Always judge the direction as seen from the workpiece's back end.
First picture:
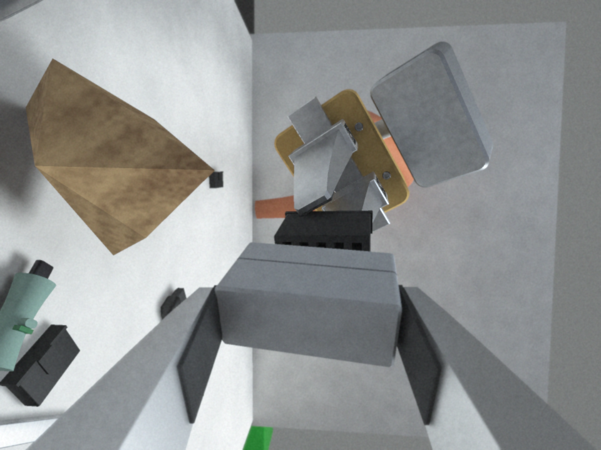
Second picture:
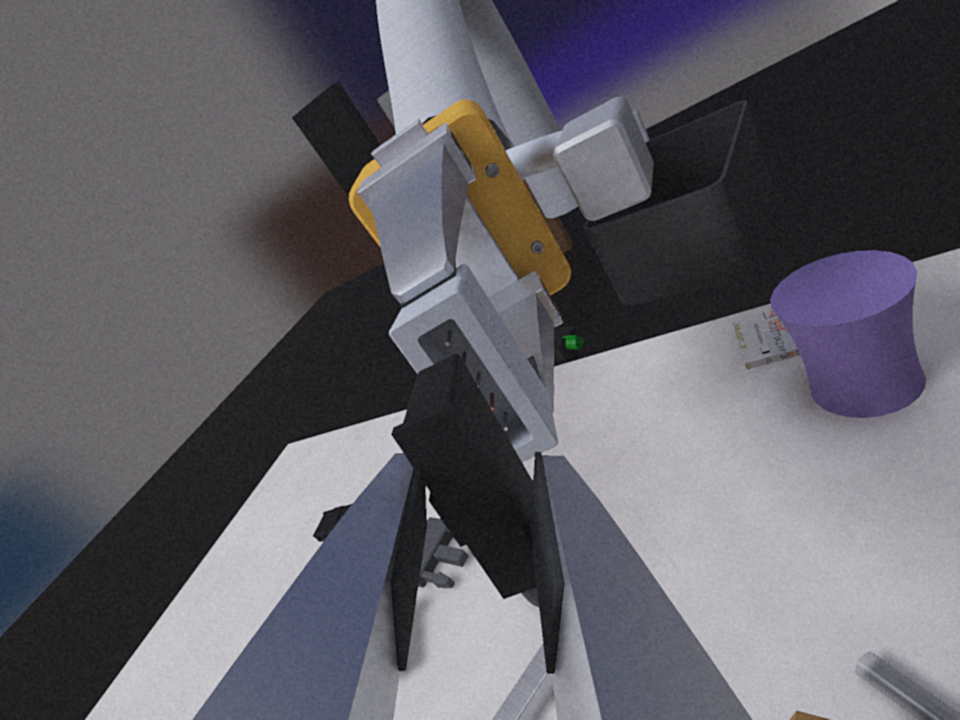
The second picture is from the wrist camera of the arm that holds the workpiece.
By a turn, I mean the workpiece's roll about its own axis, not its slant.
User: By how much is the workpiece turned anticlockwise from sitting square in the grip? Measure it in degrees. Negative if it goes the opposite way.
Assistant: 28
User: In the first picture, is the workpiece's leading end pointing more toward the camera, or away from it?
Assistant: toward
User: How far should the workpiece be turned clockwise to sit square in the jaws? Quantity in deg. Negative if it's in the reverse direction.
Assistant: 28
